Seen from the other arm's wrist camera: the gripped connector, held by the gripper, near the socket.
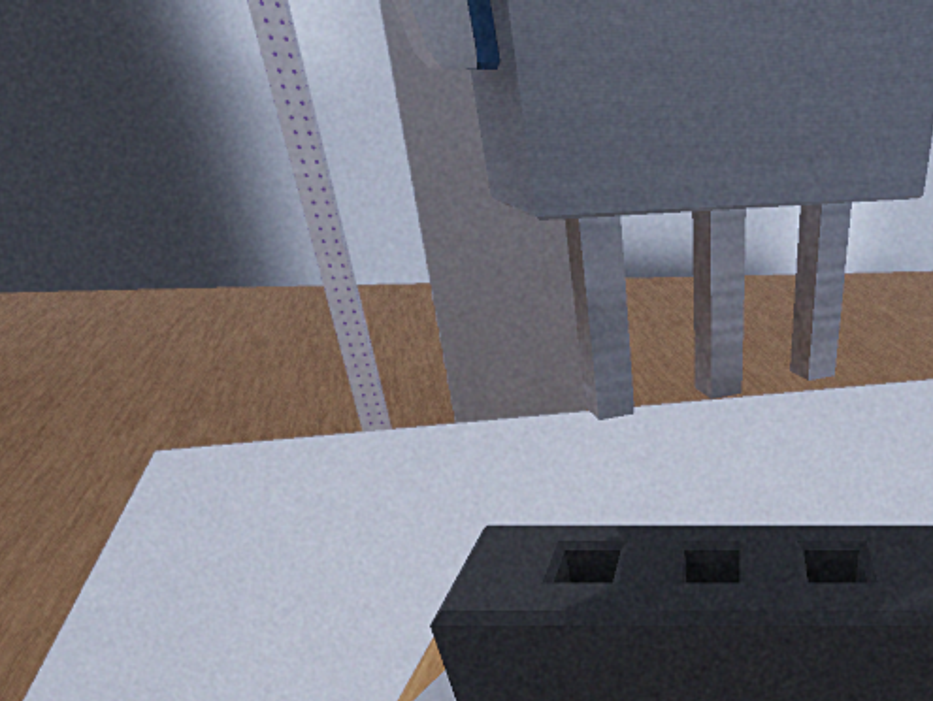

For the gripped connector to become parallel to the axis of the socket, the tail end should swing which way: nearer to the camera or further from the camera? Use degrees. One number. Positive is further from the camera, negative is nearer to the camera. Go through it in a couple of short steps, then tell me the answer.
If it were straight, the gripped connector would be seen about 68° from end-on
It's seen about 70° from end-on
Its tail end leans 70 - 68 = 2° further from the camera, so its leading end points nearer to the camera
Final answer: -2
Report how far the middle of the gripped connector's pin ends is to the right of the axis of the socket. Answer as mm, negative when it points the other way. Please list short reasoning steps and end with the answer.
Leading end at (718, 390), socket at (711, 560)
Gap along the axis ≈ 11.2 mm
Pushed straight in, it lands at (720, 484)
Its miss has a component of 10.6 px to the right
Scale that way ≈ 9.48 px/mm
Offset = 10.6 / 9.48 = 1.1 mm
Final answer: 1.1
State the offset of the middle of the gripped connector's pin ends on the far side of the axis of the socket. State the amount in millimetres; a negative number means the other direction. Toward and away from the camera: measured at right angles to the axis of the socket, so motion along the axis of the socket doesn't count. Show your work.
Leading end at (718, 390), socket at (711, 560)
Gap along the axis ≈ 11.2 mm
Pushed straight in, it lands at (720, 484)
Its miss has a component of 75.2 px further from the camera
Scale that way ≈ 5.07 px/mm
Offset = 75.2 / 5.07 = 14.8 mm
Final answer: 14.8
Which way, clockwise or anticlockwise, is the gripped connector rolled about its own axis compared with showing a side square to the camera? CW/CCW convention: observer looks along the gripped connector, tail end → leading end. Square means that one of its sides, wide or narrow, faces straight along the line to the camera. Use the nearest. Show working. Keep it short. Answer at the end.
Across its leading end, its midline runs from (592, 414) to (825, 370)
Square to the camera, that would run from (585, 389) to (849, 392)
So it's rolled about 29° anticlockwise
Final answer: Anticlockwise
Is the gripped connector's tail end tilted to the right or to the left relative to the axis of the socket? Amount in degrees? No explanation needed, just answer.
1° right
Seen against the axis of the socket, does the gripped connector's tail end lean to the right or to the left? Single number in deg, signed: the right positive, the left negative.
1
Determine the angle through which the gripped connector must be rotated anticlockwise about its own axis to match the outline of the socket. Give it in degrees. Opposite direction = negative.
-30
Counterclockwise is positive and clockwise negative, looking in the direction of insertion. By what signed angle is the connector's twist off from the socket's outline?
+30°
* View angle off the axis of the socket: 54°
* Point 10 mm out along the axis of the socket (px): (708, 468)
